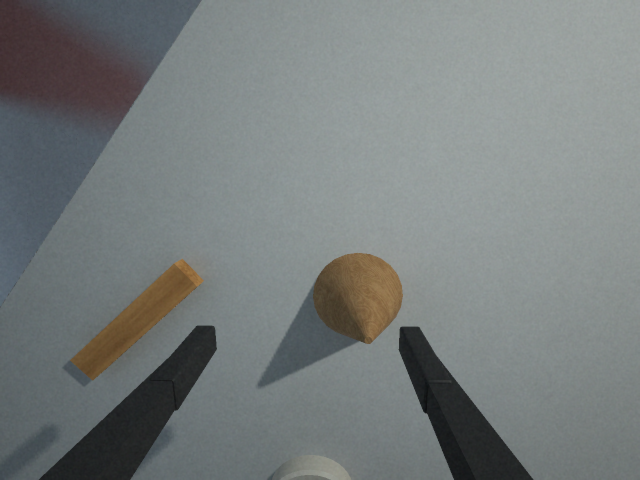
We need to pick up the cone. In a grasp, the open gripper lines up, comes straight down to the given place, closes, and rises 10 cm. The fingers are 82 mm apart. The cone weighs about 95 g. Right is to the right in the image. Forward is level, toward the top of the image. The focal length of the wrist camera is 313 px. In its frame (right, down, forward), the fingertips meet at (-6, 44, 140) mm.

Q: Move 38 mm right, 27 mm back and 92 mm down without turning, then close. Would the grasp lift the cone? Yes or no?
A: No

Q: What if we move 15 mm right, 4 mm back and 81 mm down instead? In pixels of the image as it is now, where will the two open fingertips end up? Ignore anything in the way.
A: (277, 284) and (394, 284)

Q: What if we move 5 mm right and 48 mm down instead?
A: (252, 297) and (390, 297)

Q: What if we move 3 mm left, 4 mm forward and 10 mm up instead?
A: (200, 342) and (397, 343)

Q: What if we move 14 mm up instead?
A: (204, 355) and (406, 356)
